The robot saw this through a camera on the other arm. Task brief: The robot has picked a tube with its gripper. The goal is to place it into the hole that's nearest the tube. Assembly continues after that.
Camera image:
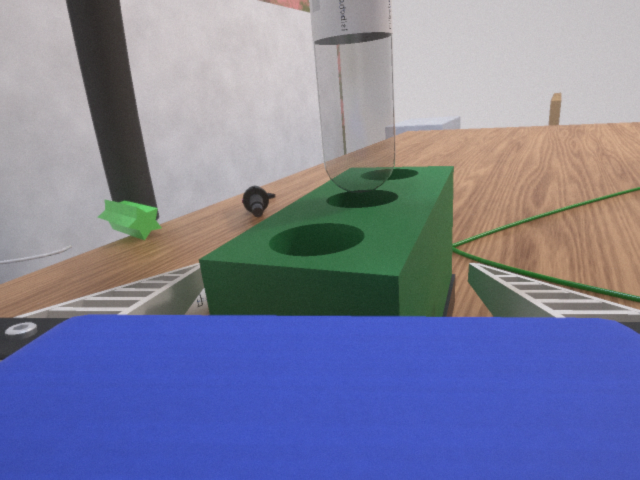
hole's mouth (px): (361, 198)
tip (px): (361, 191)
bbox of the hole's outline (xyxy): [326, 189, 398, 208]
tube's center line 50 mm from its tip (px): (353, 49)
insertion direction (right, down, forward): [0.09, 0.94, 0.33]
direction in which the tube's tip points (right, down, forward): [0.09, 0.94, 0.33]
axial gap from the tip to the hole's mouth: 2.6 mm
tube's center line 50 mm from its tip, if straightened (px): (353, 49)
